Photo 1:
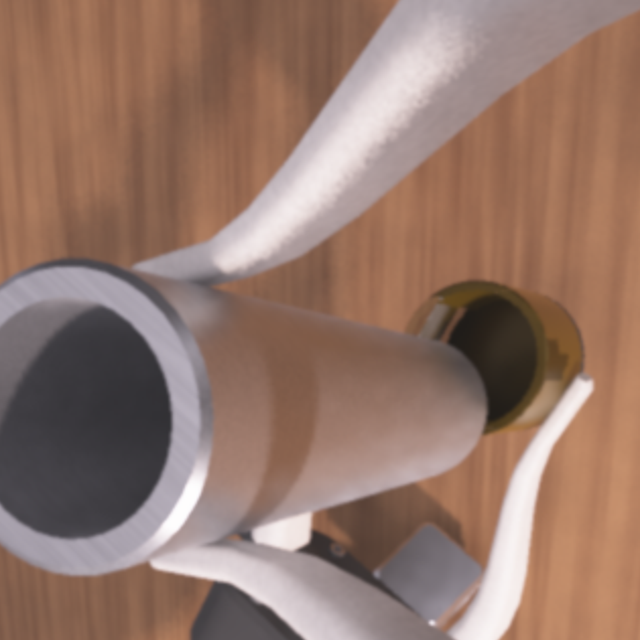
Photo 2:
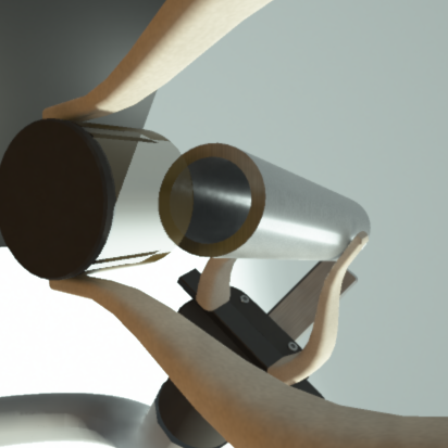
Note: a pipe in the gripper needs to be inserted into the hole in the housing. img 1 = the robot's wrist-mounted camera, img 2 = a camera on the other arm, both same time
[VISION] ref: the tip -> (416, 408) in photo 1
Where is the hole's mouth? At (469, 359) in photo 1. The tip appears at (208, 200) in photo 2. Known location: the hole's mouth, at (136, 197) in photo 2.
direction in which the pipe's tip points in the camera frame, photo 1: [0.41, -0.12, 0.90]
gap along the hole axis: 13.7 mm

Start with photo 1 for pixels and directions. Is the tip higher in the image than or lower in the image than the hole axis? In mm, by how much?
lower, 9.9 mm
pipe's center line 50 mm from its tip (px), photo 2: (275, 215)

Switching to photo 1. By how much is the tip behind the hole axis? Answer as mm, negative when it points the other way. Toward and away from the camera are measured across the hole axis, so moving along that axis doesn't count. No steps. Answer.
+5.9

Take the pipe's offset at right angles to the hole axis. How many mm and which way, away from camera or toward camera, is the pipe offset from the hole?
5.9 mm away from the camera.
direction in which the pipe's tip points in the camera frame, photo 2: [-0.60, -0.02, -0.80]

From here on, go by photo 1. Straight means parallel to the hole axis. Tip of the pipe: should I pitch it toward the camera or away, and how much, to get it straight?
Toward, 8.7°

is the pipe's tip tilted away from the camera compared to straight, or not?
yes
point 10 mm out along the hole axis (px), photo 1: (452, 358)
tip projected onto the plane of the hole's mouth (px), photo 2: (177, 201)
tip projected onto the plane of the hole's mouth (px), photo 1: (441, 407)
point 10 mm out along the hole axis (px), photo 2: (160, 197)
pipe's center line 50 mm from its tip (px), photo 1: (340, 411)

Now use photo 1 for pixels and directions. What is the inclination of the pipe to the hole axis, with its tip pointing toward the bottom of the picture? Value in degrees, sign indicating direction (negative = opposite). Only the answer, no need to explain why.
+0.9

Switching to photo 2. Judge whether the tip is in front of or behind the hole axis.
in front

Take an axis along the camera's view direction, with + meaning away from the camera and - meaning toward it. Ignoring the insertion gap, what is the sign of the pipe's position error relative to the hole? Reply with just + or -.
-
